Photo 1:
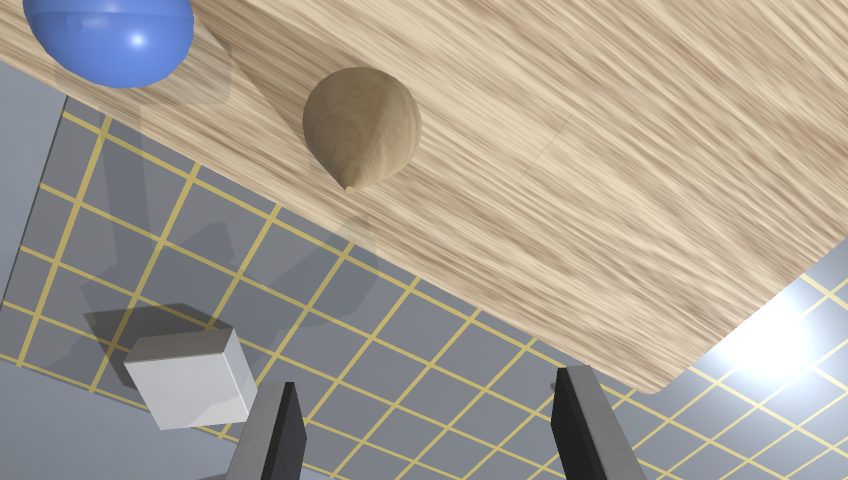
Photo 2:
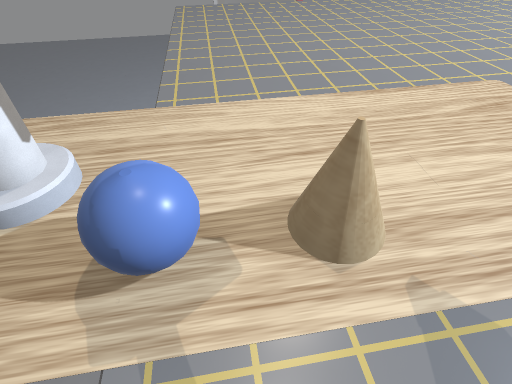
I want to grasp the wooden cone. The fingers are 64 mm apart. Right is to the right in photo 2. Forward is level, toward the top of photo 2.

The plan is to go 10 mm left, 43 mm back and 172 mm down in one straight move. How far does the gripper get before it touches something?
All the way
